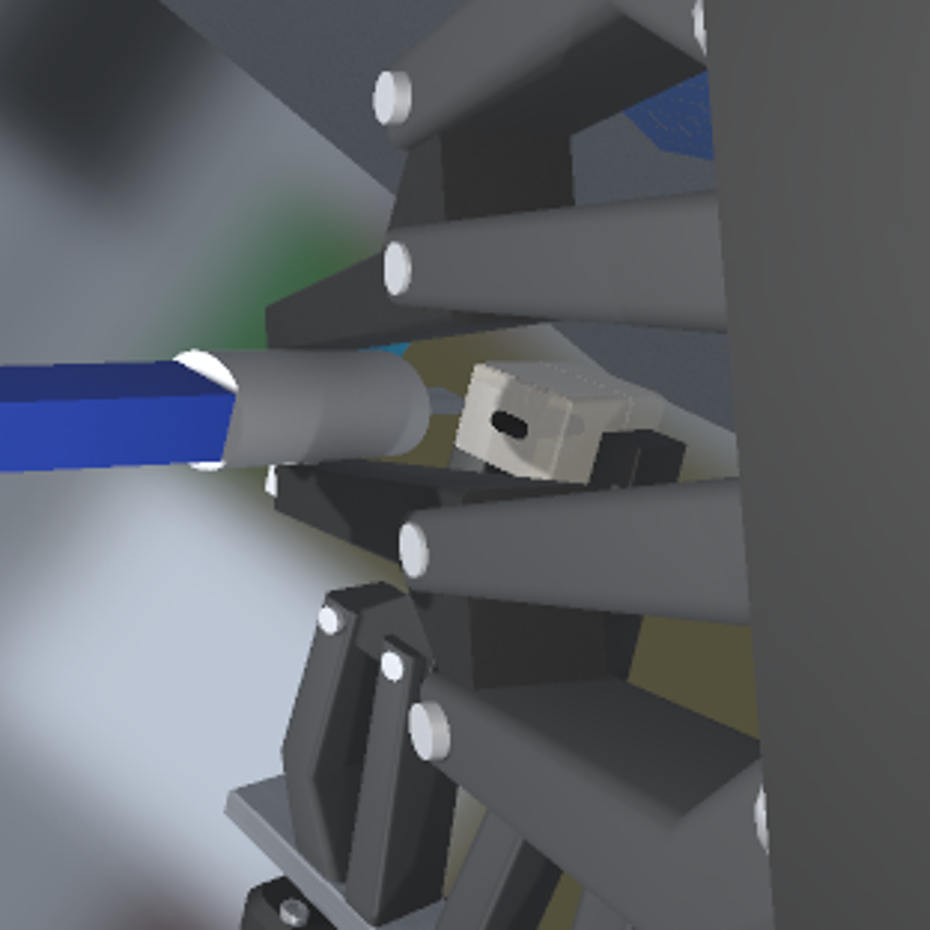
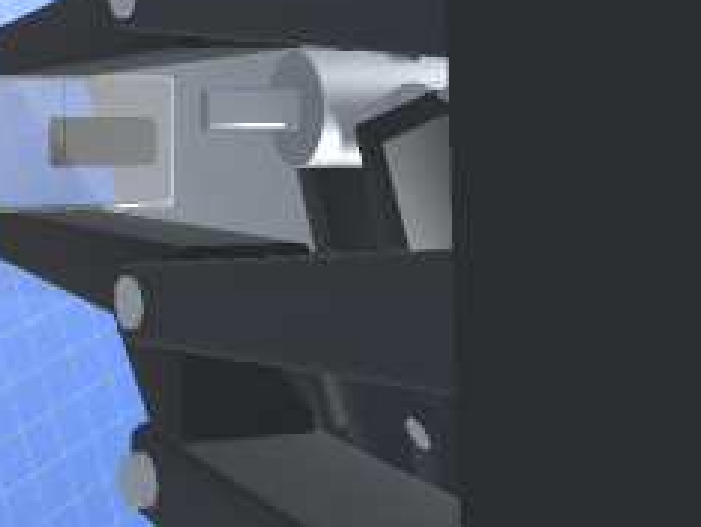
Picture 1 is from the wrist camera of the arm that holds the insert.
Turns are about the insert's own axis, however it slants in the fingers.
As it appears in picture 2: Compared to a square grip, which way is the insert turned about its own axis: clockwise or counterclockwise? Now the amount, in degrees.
23° counterclockwise

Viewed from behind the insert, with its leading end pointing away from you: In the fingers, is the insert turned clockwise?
yes

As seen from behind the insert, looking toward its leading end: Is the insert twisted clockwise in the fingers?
yes

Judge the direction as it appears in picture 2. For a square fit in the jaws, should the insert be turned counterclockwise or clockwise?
clockwise

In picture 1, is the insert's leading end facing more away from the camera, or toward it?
away
